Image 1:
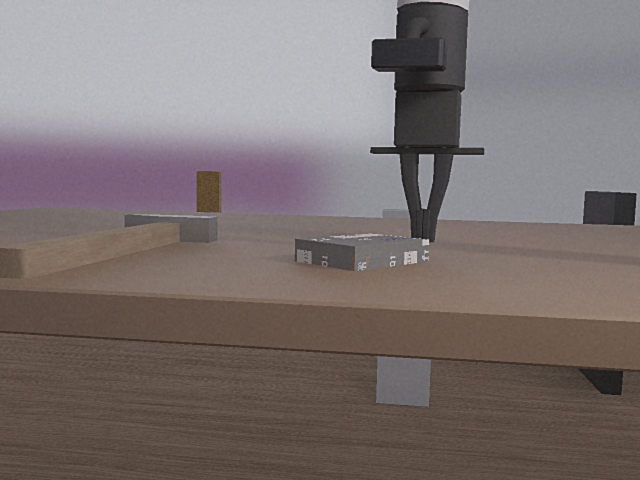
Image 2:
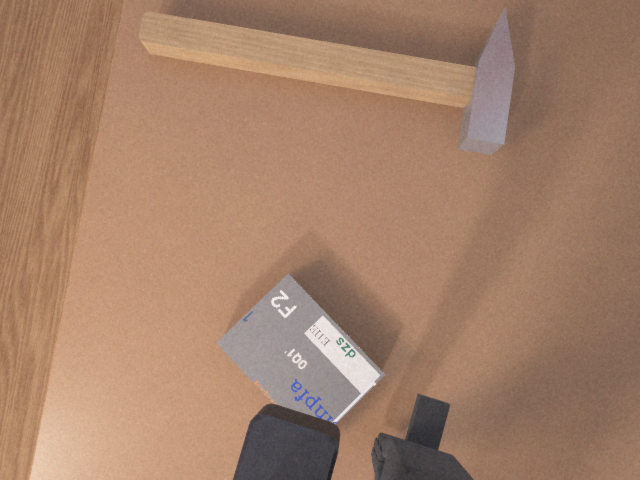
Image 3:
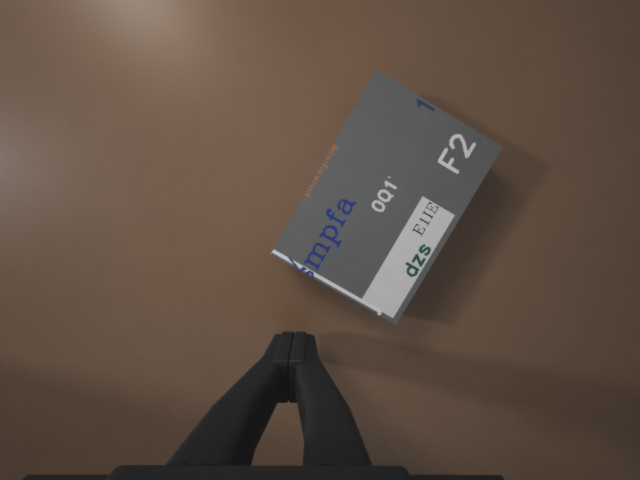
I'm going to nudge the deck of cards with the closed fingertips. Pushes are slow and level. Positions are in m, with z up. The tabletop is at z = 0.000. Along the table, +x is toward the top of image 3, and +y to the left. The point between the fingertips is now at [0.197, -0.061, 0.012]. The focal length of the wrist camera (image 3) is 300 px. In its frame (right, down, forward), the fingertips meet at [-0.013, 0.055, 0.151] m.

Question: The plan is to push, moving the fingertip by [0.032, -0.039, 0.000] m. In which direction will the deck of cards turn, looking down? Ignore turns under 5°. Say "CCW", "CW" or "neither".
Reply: CCW

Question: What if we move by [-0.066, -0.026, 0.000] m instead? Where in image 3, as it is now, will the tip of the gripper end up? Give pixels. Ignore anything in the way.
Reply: [344, 471]
